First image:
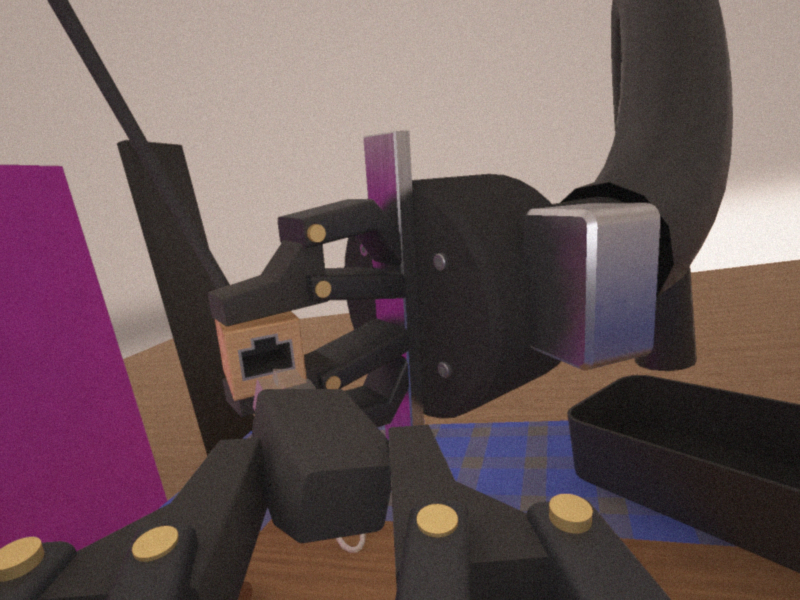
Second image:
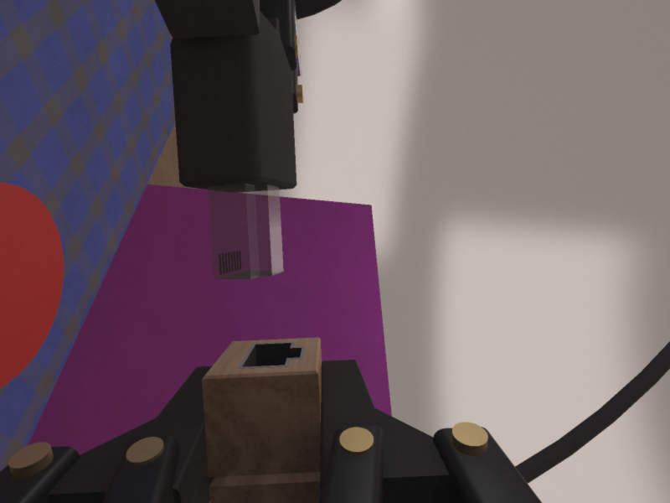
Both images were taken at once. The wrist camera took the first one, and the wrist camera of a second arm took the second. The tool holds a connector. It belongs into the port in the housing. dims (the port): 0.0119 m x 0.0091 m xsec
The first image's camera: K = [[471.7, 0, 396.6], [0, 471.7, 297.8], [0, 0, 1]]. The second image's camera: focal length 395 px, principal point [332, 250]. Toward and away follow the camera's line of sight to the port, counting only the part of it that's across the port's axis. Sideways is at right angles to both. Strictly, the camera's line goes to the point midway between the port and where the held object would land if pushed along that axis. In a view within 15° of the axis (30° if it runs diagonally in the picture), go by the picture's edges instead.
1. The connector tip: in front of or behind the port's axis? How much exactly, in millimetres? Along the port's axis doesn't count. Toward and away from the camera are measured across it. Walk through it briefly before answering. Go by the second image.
The second image: tip at [248, 274], port at [268, 354]
The first image: tip at [281, 392], port at [267, 359]
Let g be the gap along the axis, d the offset away from the second image's camera, and s the offset to the right in the second image
s ≈ -2.7 mm
In the second image it looks 13.7 mm out along the axis: 0.95 g + 0.31 d + 0.01 s = 13.7
In the first image it looks -1.2 mm across the axis (right is positive): -0.98 d + 0.19 s = -1.2
Solving: g = 14.2 mm, d = 0.7 mm
Final answer: behind, 0.7 mm
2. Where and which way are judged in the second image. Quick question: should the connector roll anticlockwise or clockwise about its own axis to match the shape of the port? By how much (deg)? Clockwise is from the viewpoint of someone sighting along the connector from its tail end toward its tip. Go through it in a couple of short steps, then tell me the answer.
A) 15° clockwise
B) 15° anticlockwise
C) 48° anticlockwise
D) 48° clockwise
Across its tip, its midline runs from [225, 274] to [272, 274]
Matched to the port, that would run from [223, 275] to [273, 273]
So it's rolled about 15° clockwise
Final answer: B
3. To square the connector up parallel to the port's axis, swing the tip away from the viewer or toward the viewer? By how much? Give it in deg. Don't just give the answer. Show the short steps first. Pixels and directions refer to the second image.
If it were straight, the connector would be seen about 83° from end-on
It's seen about 83° from end-on
Its tail end leans 83 - 83 = 0°
Final answer: 0°
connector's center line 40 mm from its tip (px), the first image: [341, 494]
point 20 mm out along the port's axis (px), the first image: [286, 390]
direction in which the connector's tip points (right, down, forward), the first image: [-0.44, -0.21, 0.87]
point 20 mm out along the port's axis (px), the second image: [262, 240]
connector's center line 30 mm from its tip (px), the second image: [238, 97]
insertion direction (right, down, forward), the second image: [0.04, 1.00, 0.07]
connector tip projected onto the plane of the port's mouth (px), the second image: [253, 354]
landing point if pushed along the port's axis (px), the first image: [268, 370]
